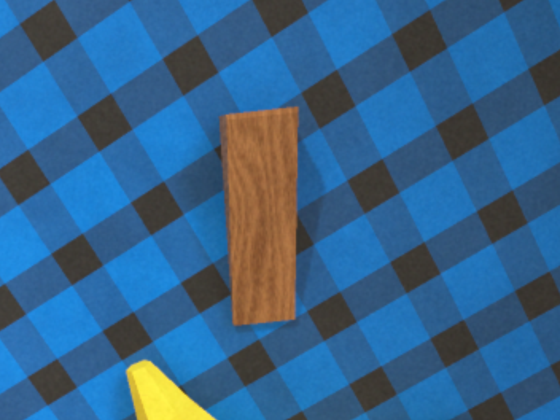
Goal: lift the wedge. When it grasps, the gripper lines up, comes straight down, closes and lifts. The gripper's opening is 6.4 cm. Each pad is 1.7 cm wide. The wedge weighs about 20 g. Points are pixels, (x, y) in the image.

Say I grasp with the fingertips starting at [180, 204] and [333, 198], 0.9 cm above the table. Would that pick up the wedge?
Yes.
